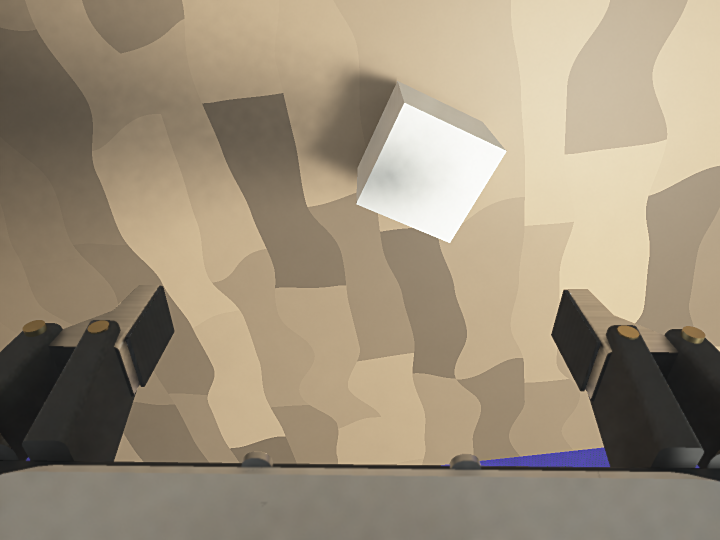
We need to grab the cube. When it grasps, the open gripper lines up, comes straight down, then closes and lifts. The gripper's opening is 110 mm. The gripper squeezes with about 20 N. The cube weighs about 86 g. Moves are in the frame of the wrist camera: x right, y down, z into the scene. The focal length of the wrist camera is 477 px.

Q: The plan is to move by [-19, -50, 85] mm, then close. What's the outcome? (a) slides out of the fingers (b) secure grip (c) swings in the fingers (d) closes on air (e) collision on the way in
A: e

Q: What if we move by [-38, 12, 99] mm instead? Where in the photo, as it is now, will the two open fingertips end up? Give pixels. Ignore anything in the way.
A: [172, 317] and [395, 319]

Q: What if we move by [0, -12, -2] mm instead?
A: [167, 265] and [559, 269]

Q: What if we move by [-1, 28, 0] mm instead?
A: [166, 407] and [553, 411]

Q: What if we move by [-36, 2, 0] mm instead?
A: [44, 317] and [431, 321]

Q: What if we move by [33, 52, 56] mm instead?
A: [306, 426] and [581, 429]

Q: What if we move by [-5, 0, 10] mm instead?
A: [166, 306] and [525, 309]

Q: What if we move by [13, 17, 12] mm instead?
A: [228, 361] and [583, 364]
